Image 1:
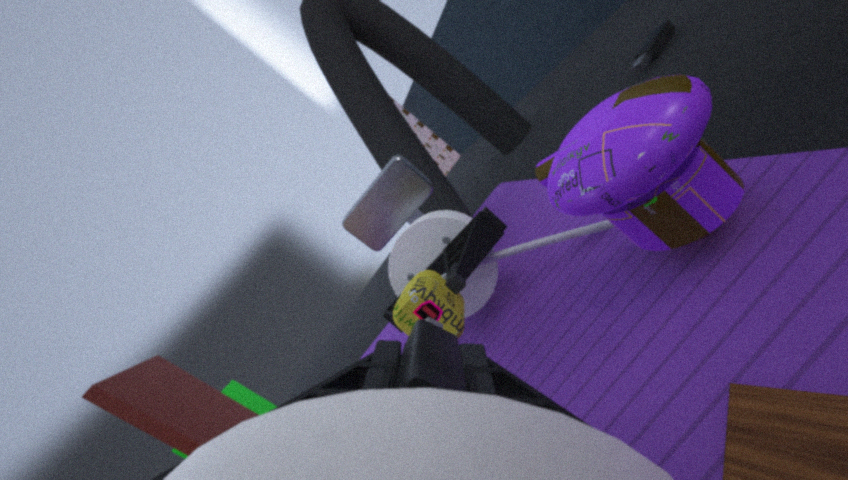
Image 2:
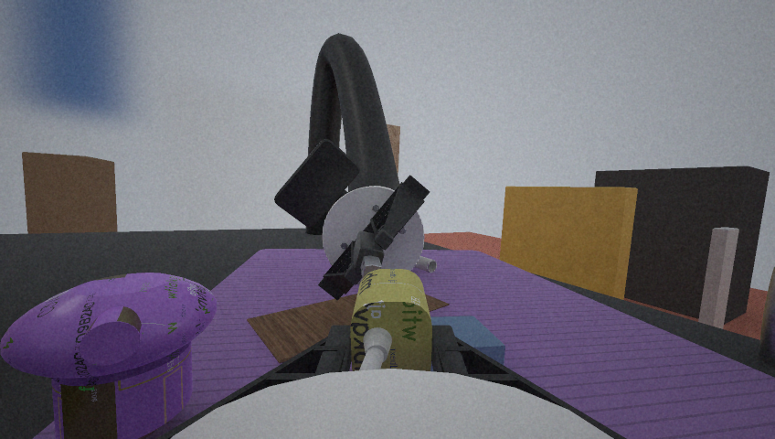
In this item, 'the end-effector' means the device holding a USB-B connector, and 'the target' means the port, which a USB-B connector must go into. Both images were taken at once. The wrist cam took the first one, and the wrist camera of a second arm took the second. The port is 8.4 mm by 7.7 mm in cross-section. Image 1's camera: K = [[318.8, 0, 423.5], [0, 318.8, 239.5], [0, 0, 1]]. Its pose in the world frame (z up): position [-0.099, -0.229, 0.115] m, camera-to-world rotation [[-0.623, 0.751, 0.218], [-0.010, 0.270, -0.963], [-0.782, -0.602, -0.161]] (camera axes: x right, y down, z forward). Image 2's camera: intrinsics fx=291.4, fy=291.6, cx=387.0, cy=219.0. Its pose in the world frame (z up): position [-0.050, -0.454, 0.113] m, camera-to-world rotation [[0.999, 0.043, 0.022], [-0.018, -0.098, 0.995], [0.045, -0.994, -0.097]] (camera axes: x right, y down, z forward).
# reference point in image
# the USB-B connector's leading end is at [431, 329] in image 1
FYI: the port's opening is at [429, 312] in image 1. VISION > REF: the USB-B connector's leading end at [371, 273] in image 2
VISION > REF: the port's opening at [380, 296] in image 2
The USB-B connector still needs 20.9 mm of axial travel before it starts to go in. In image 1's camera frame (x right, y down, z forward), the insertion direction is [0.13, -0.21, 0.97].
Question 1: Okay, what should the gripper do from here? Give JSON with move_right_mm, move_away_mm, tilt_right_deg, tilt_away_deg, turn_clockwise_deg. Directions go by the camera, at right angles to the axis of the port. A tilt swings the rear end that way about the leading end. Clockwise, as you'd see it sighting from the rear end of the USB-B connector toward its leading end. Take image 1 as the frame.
{"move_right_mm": -2.1, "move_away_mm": 4.3, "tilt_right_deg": -4, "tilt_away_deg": 8, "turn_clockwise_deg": 16}
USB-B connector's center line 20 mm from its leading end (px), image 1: [430, 355]
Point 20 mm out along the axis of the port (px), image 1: [422, 337]
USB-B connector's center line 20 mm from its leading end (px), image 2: [368, 257]
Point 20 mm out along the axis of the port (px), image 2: [382, 274]
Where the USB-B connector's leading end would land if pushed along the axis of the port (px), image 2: [367, 296]
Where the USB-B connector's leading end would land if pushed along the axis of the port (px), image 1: [436, 304]
